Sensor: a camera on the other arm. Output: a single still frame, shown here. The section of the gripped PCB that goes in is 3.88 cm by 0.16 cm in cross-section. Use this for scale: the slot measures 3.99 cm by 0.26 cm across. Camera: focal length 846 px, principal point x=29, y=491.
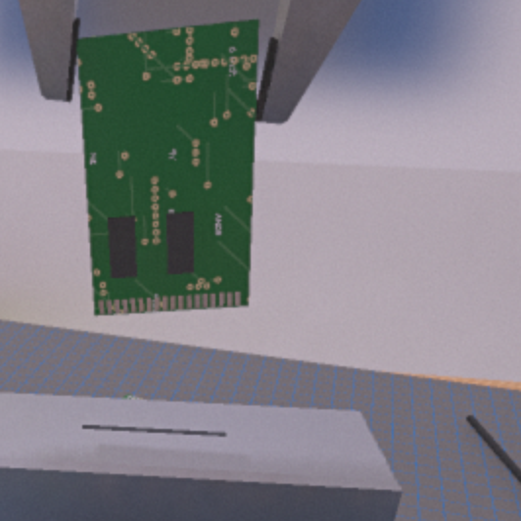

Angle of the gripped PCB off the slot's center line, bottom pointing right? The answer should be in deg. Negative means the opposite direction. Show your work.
Bottom at x=170, y=310
50 mm back along its center line: x=167, y=97
If it were straight, that would be at x=192, y=95
The difference has a component of 24.6 px left
At about 4.51 px/mm, that's 24.6 / 4.51 = 5.5 mm
Its top leans asin(5.5 / 50) = 6° that way, so its bottom points right
So: 6
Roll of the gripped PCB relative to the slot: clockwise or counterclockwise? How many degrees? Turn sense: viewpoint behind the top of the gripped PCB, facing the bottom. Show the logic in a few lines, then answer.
Across its bottom, its midline runs from x=94, y=315 to x=248, y=305
Matched to the slot, that would run from x=94, y=315 to x=248, y=305
So it's rolled about 0°
So: 0°
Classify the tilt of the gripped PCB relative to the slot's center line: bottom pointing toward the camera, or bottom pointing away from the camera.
Away
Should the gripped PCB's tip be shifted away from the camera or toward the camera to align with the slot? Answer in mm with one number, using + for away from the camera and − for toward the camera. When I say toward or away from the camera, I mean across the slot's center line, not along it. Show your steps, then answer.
Bottom at x=170, y=310, slot at x=153, y=430
Gap along the axis ≈ 35.4 mm
Pushed straight in, it lands at x=158, y=433
Its miss has a component of 2.8 px toward the camera
Scale that way ≈ 1.63 px/mm
Offset = 2.8 / 1.63 = 1.7 mm
So: 1.7
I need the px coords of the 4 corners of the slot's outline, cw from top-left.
x=82, y=424, x=225, y=432, x=226, y=436, x=82, y=428
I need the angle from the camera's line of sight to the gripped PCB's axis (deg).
69°
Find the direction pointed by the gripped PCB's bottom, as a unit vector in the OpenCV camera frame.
[0.10, 0.84, 0.53]
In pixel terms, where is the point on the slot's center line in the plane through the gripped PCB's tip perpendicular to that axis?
x=165, y=307
